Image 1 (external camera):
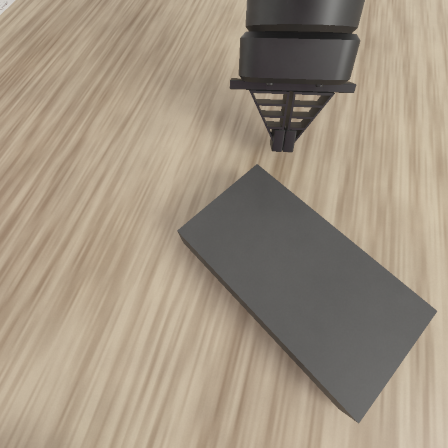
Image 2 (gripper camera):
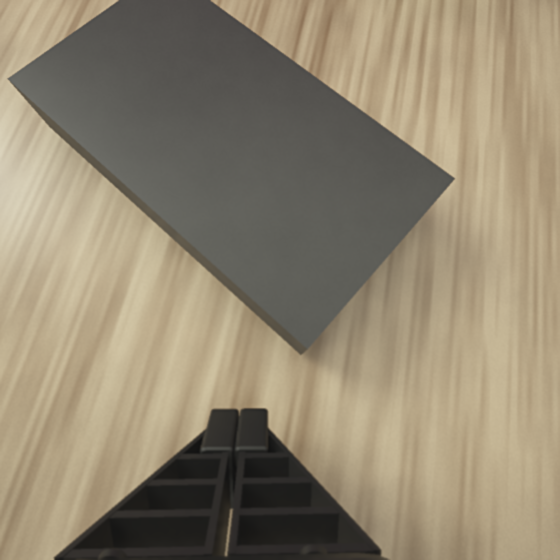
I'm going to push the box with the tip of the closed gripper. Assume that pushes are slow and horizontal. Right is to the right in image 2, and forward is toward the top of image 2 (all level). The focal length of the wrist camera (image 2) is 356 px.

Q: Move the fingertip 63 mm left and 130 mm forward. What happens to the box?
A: It slides, and turns clockwise by about 15° (seen from above).

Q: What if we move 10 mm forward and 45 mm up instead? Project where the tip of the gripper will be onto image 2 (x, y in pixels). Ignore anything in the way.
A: (222, 415)
